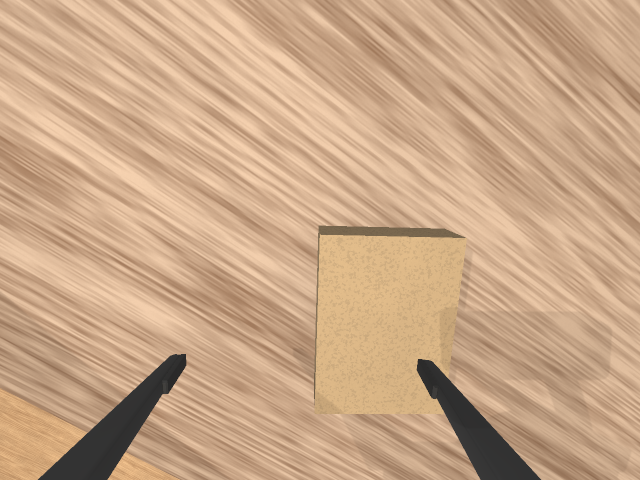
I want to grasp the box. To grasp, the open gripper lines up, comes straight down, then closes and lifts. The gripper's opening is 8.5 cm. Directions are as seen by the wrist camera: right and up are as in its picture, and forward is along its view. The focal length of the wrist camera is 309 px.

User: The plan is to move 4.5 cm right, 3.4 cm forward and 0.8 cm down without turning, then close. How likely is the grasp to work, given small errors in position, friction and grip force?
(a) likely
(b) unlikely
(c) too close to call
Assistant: b

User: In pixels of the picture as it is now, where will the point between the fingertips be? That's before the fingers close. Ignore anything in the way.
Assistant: [401, 349]

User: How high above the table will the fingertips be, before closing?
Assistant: 3.6 cm

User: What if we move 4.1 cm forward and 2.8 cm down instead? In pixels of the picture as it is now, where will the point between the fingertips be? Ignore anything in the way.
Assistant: [307, 386]

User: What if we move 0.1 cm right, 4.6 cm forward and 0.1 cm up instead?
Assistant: [311, 325]

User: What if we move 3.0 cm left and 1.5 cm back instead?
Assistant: [207, 380]

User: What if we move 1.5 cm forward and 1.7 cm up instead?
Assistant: [305, 307]
